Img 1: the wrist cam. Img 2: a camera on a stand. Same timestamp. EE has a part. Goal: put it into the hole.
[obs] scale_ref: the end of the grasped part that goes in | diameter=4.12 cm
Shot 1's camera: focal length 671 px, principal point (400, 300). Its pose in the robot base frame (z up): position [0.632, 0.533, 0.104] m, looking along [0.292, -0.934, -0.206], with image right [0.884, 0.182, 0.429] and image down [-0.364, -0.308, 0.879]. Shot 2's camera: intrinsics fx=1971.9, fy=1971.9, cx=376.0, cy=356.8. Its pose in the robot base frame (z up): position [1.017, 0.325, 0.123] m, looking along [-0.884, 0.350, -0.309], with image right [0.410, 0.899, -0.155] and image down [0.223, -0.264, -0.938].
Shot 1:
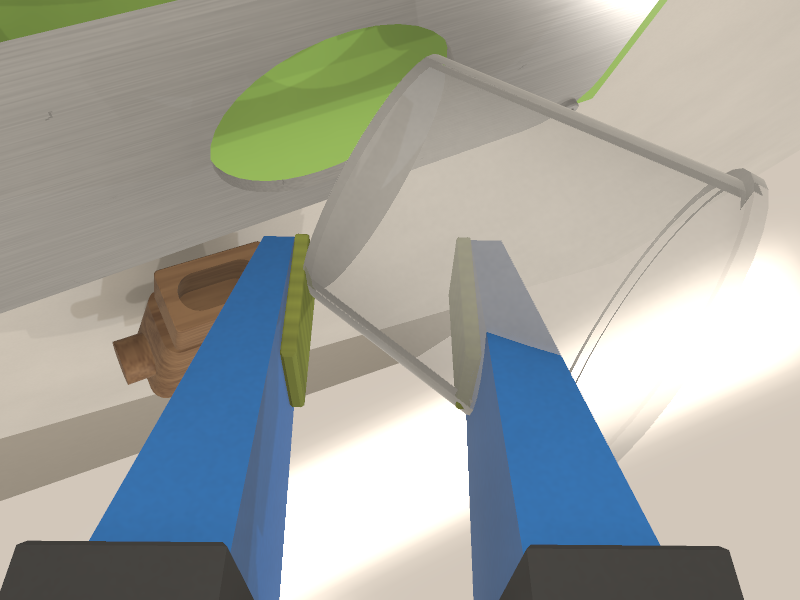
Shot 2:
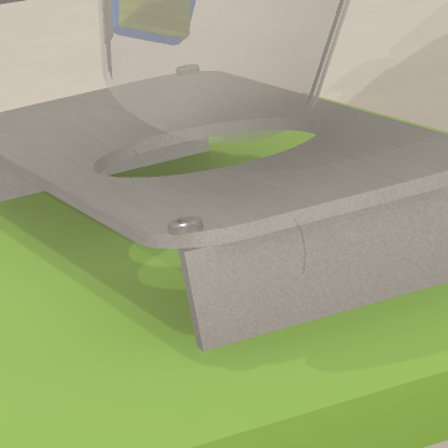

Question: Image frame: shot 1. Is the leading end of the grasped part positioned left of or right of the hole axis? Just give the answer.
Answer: Right

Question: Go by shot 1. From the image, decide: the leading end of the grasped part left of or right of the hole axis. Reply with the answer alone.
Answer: Right

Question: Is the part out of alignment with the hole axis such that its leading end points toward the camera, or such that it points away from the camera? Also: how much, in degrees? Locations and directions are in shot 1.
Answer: Toward, 8 degrees

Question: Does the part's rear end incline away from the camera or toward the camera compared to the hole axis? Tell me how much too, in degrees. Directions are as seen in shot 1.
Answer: Away, 8 degrees

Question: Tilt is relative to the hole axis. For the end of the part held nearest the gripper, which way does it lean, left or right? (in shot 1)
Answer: right

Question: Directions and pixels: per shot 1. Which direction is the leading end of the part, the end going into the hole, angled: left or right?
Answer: left

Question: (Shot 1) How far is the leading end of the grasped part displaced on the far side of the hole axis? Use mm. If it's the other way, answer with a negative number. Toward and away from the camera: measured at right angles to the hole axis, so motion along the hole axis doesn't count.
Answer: -3.5

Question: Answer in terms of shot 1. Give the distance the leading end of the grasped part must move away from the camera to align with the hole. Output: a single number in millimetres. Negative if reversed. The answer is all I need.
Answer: +3.5
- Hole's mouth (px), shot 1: (336, 119)
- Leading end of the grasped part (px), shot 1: (375, 178)
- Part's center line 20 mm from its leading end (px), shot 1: (486, 243)
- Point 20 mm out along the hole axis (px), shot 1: (388, 223)
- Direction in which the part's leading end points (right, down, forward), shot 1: [-0.86, -0.51, 0.08]
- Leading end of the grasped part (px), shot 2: (212, 70)
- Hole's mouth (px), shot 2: (206, 146)
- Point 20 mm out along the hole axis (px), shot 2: (187, 41)
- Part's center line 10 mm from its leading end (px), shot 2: (217, 27)
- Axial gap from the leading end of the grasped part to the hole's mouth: 13.8 mm
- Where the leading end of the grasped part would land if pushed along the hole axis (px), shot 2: (225, 141)
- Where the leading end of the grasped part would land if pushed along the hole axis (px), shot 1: (339, 106)
